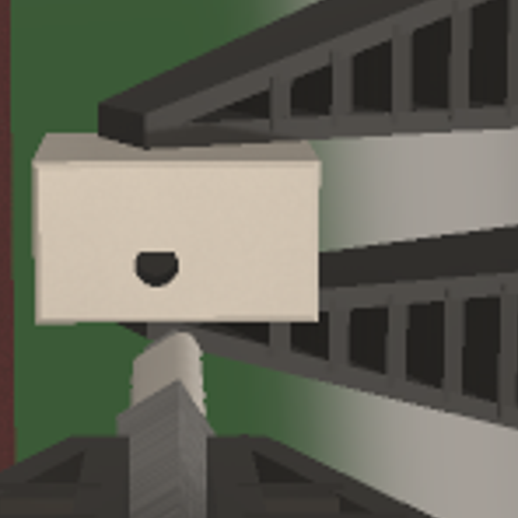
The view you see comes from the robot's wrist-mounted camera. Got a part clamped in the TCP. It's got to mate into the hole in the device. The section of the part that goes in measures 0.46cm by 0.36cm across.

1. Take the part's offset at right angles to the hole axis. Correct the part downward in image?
No
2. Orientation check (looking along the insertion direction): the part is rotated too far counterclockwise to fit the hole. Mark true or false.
True
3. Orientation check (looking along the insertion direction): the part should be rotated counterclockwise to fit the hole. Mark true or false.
False
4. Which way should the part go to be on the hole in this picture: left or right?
left
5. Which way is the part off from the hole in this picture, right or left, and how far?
Right, 1.2 mm
